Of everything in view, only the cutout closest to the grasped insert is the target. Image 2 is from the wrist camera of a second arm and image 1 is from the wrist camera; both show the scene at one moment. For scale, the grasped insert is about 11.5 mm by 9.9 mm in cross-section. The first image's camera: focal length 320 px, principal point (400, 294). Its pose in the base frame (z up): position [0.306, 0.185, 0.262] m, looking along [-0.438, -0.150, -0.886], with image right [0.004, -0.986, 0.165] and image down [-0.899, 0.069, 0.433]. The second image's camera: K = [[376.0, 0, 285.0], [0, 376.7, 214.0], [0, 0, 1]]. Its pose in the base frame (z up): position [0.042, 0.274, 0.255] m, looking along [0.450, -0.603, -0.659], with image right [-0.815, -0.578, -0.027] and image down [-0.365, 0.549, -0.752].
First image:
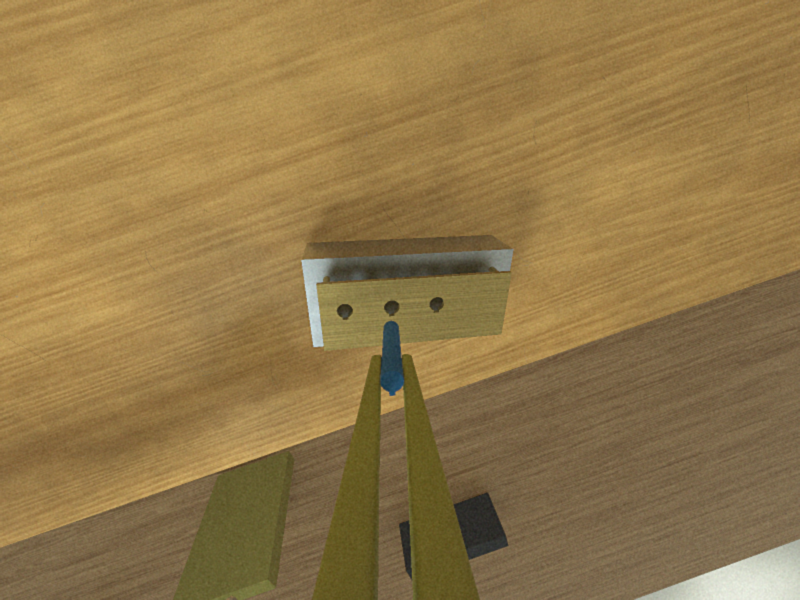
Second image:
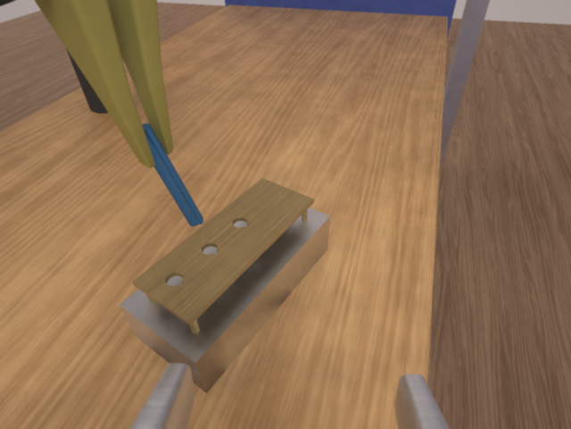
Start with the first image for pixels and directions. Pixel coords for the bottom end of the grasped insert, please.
(391, 328)
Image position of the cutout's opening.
(391, 307)
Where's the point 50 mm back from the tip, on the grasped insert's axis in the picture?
(391, 362)
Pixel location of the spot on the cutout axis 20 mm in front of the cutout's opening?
(396, 321)
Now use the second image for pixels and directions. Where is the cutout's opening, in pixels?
(209, 248)
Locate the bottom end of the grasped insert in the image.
(196, 221)
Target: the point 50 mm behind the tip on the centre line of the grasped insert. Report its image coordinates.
(158, 157)
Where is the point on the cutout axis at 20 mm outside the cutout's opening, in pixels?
(204, 228)
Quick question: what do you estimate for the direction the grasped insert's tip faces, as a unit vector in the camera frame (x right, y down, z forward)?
[0.29, 0.74, 0.61]
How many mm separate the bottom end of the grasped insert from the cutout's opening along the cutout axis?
29.3 mm
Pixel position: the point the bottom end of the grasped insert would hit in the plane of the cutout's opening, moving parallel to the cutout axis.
(203, 251)
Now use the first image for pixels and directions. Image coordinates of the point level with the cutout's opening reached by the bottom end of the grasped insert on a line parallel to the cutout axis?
(385, 306)
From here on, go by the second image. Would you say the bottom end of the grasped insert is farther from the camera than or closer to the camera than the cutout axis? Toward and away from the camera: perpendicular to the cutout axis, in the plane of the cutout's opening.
closer
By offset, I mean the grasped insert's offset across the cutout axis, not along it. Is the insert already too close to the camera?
Yes
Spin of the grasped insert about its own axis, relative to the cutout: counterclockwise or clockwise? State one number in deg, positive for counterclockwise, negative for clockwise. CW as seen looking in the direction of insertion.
-0.6
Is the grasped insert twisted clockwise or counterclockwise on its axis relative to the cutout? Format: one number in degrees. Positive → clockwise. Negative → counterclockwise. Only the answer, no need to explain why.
0.6
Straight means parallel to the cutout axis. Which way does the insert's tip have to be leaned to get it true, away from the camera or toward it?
Away
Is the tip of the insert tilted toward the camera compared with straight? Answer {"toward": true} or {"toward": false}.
{"toward": true}
